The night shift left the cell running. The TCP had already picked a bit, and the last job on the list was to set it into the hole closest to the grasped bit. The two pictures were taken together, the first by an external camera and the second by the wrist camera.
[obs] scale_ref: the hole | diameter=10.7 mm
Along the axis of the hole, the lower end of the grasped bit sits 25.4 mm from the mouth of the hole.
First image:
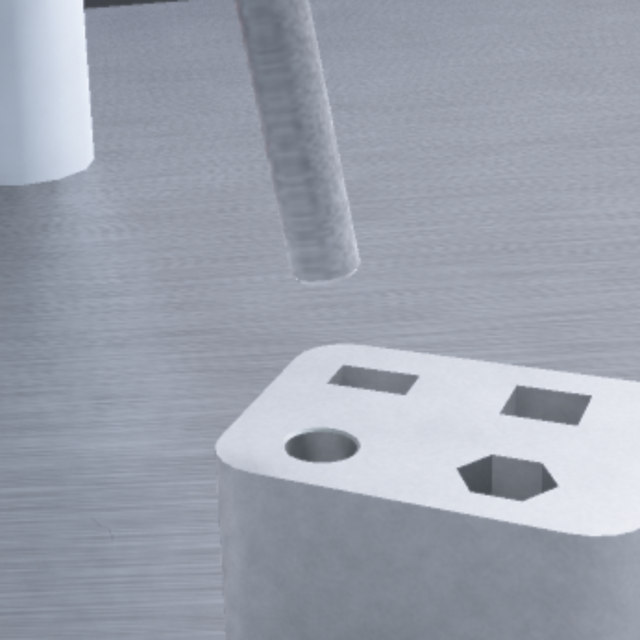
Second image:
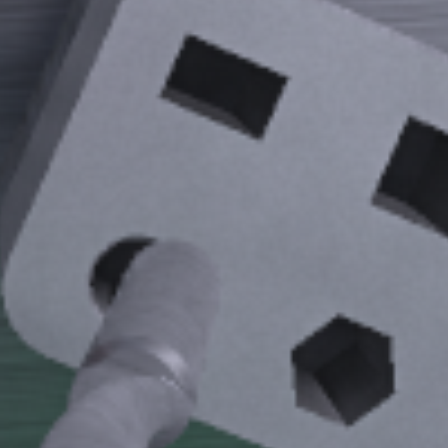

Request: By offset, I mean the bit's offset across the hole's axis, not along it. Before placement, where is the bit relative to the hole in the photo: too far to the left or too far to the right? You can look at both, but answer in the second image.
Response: It's too far to the right.
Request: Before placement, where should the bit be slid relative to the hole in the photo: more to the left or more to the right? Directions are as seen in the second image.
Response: It should be slid more to the left.
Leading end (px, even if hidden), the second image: (173,285)
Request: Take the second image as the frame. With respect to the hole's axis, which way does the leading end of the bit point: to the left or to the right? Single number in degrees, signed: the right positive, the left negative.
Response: 9
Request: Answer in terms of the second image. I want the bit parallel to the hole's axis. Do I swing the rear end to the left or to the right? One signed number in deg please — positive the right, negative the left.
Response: 9
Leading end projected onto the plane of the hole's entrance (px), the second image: (153,244)
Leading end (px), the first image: (326,274)
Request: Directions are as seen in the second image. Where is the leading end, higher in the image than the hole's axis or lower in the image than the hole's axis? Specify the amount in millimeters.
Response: 4.8 mm higher
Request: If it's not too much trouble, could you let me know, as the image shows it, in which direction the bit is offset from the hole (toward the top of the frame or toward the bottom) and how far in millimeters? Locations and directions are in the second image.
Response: Toward the top of the frame, 4.8 mm
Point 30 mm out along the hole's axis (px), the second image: (158,339)
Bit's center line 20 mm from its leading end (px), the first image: (300,146)
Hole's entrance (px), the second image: (136,284)
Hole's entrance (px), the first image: (320,444)
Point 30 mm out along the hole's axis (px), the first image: (314,256)
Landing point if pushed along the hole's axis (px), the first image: (331,430)
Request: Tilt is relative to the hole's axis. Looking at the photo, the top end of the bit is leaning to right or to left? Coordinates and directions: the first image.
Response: left
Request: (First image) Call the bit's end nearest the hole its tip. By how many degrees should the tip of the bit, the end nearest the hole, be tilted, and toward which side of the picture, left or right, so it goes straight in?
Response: 9° to the left
